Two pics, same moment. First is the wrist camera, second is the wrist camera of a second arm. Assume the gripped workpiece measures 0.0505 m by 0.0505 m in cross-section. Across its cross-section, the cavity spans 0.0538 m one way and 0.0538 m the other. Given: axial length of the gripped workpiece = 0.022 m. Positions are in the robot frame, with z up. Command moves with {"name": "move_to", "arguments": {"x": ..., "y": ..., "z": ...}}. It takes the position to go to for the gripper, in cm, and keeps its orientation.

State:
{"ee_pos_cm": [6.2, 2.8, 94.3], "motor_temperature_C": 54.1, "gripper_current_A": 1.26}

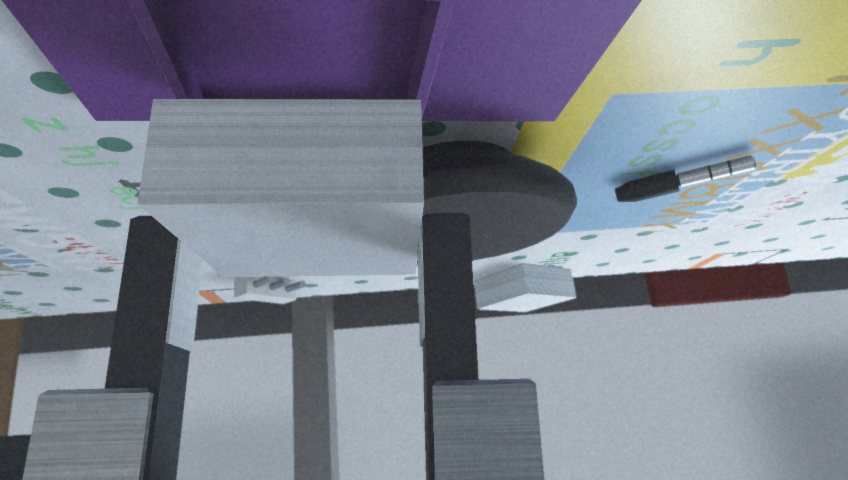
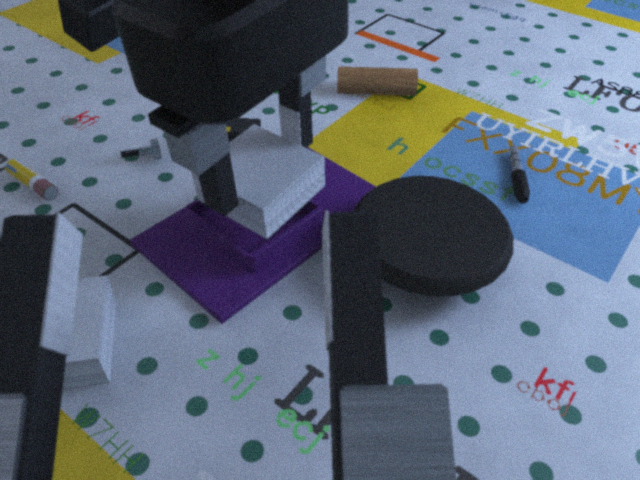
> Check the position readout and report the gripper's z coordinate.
94.3
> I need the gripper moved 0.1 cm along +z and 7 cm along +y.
{"name": "move_to", "arguments": {"x": 6.2, "y": 9.8, "z": 94.4}}
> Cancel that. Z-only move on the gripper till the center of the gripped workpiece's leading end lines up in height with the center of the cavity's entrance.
{"name": "move_to", "arguments": {"x": 6.2, "y": 2.8, "z": 92.7}}
